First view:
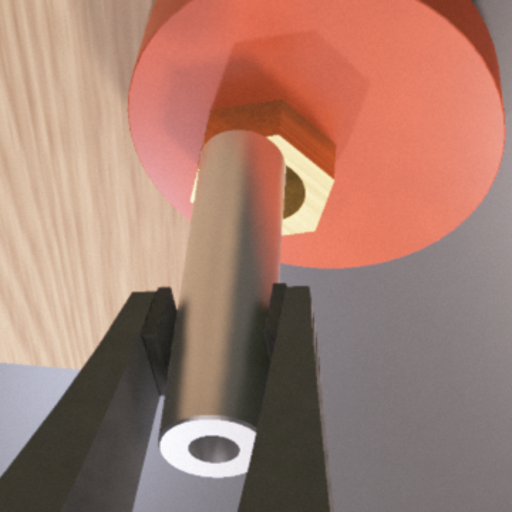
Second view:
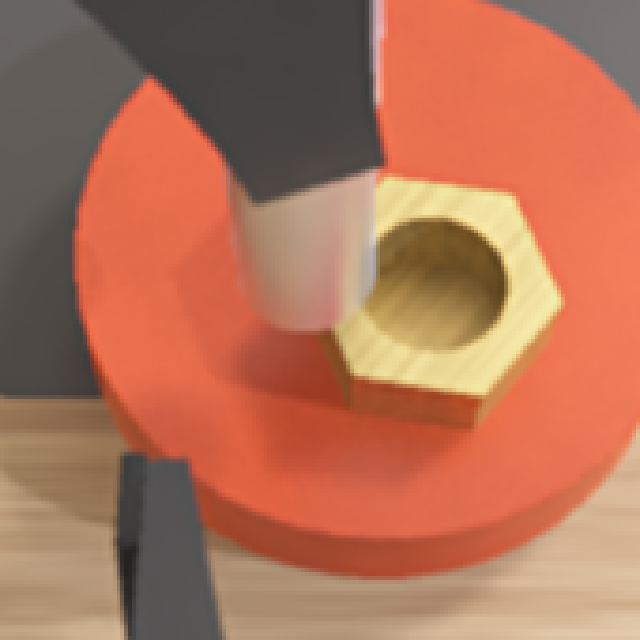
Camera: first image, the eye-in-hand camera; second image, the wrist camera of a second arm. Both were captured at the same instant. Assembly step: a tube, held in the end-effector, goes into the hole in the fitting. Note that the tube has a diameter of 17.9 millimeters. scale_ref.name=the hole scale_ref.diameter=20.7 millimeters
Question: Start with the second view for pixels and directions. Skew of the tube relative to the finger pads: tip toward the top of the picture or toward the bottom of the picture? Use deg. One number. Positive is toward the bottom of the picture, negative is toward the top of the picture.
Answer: 2
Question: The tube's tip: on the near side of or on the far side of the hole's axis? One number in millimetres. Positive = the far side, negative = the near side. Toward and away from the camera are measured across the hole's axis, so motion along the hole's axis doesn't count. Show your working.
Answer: The second view: tip at (305, 269), hole at (434, 283)
The first view: tip at (243, 164), hole at (261, 190)
Let g be the gap along the axis, d the offset away from the second view's camera, and s the offset to the right in the second view
s ≈ -17.1 mm
In the second view it looks -1.0 mm out along the axis: 0.46 g + 0.88 d + 0.07 s = -1.0
In the first view it looks -4.9 mm out along the axis: 0.69 g + 0.05 d + 0.73 s = -4.9
Solving: g = 11.4 mm, d = -5.7 mm
=> -5.7
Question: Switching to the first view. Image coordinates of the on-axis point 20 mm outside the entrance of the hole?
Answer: (253, 252)
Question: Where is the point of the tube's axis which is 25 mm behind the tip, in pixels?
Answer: (234, 246)
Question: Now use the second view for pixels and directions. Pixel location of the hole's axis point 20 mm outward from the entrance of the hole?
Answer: (447, 210)
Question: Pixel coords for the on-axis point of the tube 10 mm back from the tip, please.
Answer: (303, 229)
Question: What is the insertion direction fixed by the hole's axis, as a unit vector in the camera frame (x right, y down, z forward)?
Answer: [-0.01, 0.31, 0.95]
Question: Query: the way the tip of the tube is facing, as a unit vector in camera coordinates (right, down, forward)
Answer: [0.03, 0.34, 0.94]
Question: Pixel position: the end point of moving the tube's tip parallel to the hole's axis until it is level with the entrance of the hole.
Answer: (304, 309)
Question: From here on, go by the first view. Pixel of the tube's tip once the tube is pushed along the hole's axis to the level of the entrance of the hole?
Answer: (248, 129)
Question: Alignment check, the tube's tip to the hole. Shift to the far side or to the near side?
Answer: Far side
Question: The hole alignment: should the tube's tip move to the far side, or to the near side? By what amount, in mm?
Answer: Far side, 17.4 mm
